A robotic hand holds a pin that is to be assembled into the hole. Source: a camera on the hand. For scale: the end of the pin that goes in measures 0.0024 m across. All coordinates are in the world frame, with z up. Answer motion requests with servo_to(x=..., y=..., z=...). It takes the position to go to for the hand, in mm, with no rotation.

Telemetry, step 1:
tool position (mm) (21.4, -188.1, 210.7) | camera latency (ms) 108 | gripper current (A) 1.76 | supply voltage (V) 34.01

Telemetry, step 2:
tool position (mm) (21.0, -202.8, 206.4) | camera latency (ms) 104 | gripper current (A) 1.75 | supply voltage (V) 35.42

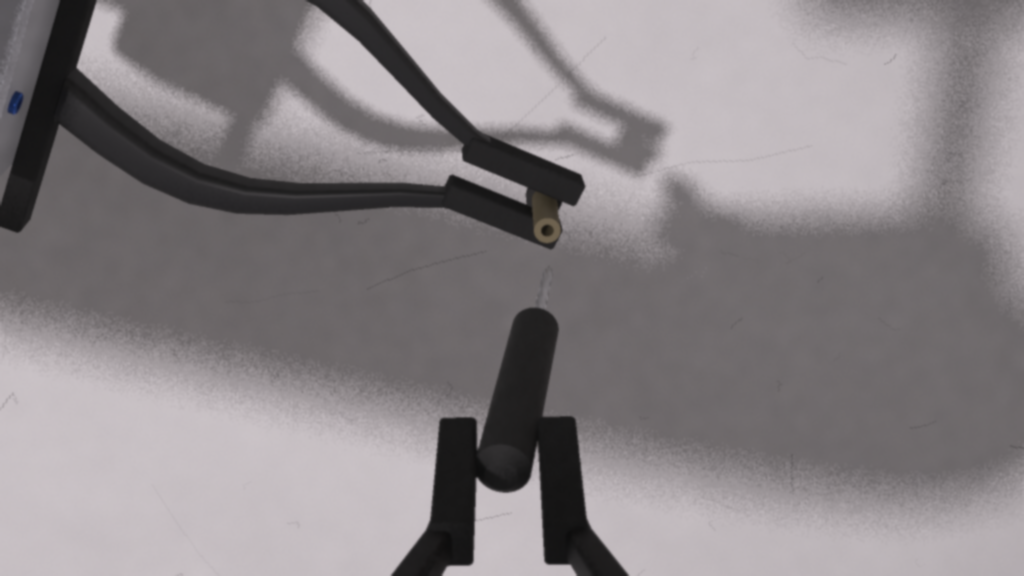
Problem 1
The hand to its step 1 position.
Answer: servo_to(x=21.4, y=-188.1, z=210.7)
